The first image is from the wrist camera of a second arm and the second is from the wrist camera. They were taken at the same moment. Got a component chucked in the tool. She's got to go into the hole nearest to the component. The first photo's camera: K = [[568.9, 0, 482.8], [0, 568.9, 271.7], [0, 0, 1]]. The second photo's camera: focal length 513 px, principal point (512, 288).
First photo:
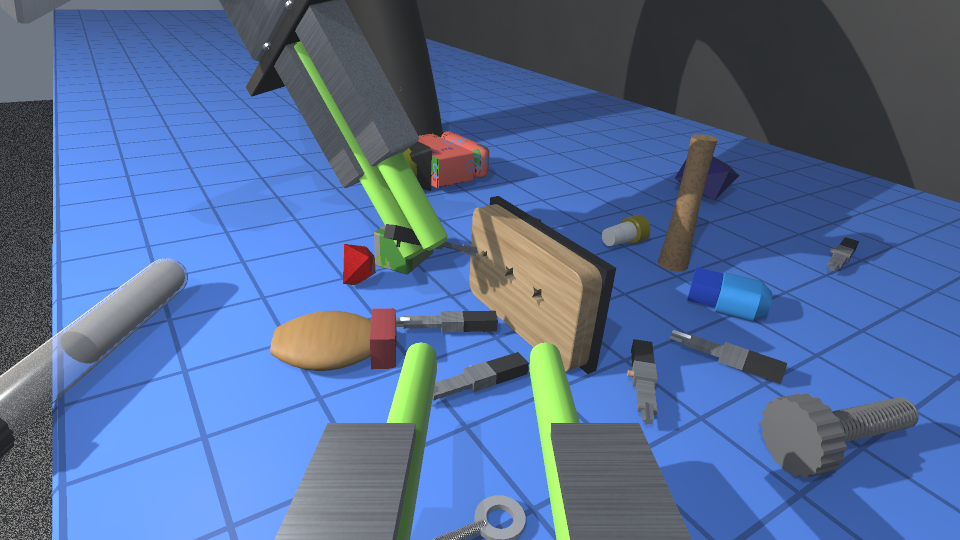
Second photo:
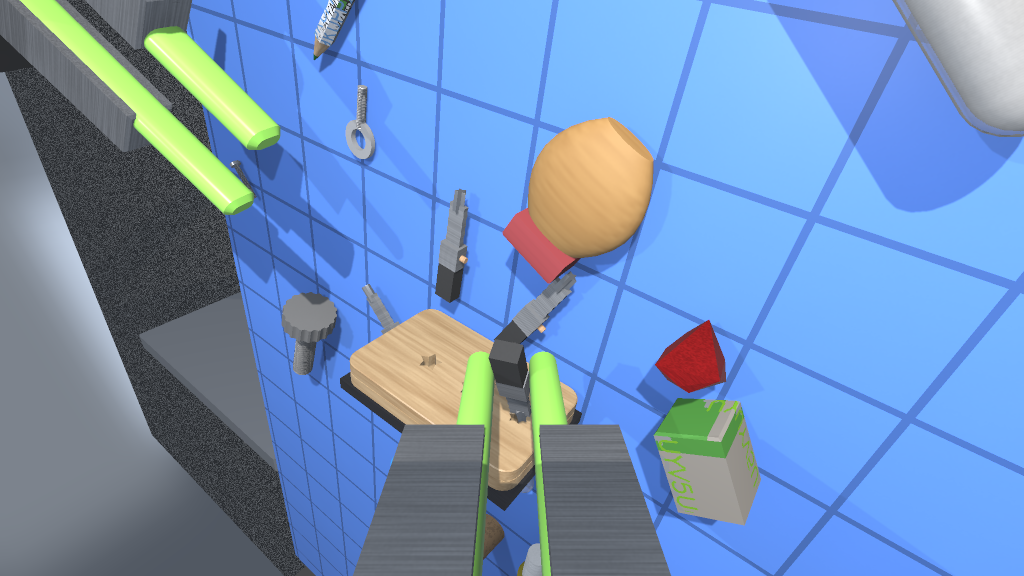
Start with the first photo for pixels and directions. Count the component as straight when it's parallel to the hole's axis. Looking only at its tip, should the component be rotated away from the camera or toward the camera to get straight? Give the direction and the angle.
Toward the camera, 12.7°

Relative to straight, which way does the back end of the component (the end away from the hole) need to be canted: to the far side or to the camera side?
Far side

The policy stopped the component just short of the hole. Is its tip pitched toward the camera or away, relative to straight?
Its tip is pitched away from the camera.

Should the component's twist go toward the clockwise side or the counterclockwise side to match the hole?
clockwise

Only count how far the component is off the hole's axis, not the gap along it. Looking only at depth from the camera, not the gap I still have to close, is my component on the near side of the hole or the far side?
It's on the far side.

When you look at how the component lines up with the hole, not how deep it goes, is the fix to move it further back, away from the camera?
No

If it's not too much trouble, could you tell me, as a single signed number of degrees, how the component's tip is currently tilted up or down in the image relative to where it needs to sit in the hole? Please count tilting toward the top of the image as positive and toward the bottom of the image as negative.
-20.7°

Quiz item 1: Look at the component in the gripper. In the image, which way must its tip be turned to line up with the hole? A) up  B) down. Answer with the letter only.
A

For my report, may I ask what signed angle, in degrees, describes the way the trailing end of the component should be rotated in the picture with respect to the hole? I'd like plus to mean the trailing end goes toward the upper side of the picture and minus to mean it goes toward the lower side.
-20.7°

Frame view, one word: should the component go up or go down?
down

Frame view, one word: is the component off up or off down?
up

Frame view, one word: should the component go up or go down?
down
